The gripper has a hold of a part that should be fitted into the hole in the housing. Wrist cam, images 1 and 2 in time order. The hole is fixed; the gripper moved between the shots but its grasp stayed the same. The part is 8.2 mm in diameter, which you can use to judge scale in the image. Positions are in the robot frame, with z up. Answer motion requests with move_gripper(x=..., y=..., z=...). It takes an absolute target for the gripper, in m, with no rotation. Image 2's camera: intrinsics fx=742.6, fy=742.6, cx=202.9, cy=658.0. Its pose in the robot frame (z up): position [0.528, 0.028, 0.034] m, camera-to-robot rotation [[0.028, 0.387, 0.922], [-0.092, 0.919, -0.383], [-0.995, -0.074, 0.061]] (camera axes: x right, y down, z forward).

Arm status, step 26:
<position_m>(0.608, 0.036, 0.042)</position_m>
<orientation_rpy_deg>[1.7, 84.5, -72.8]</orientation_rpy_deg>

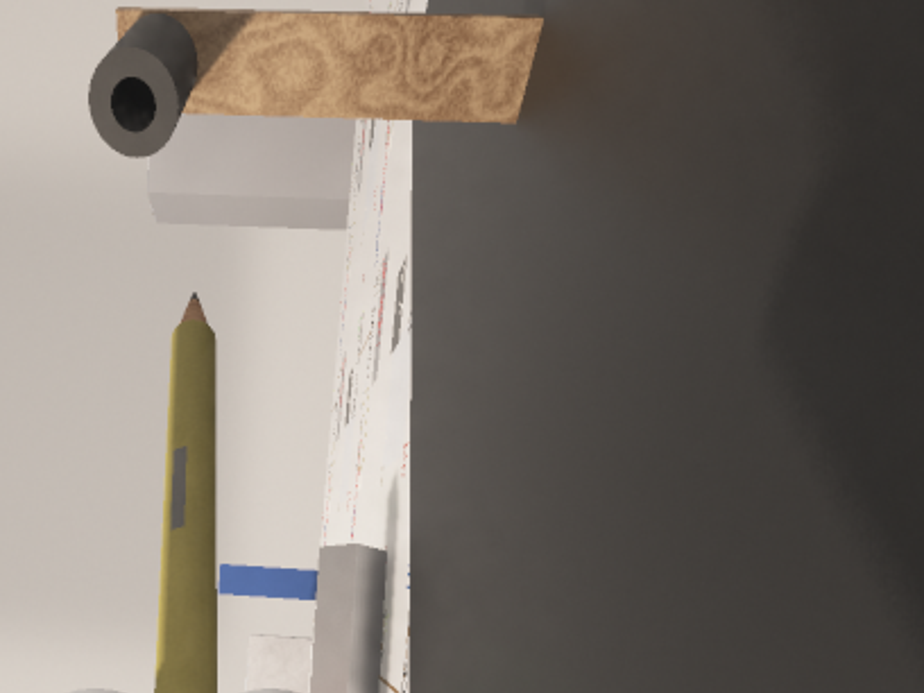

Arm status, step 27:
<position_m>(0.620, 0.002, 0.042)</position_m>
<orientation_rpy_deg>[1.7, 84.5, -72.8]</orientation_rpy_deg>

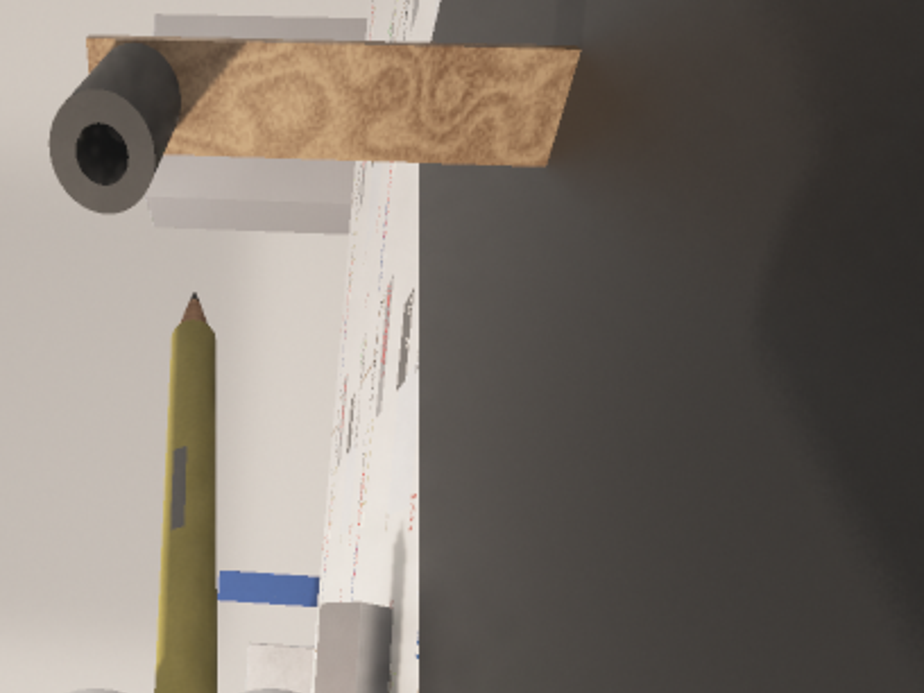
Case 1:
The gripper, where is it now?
(0.620, 0.002, 0.042)
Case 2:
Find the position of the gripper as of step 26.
(0.608, 0.036, 0.042)
